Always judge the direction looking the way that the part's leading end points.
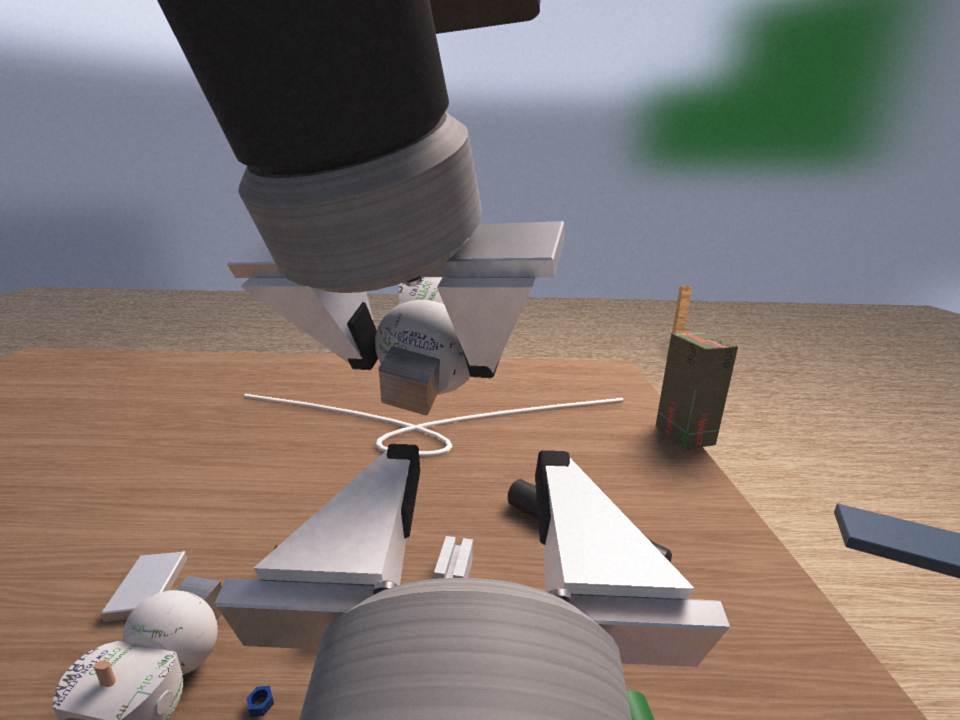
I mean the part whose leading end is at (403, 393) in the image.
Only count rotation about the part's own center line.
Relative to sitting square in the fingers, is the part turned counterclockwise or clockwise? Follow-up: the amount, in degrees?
Counterclockwise, 16°
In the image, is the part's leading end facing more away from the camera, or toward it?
Toward
